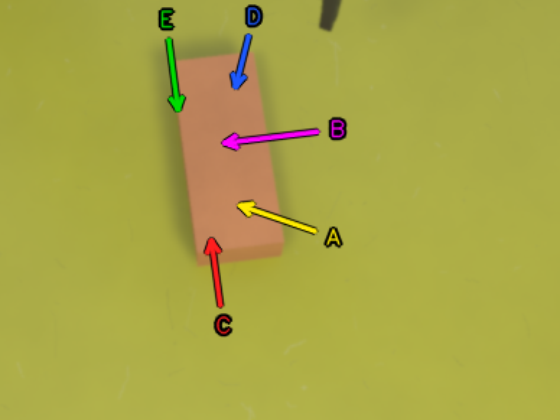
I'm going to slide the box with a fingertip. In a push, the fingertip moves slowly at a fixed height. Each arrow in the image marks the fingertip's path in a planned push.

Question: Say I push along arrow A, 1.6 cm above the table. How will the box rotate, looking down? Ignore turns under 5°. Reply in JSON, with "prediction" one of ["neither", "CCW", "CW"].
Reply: {"prediction": "CW"}
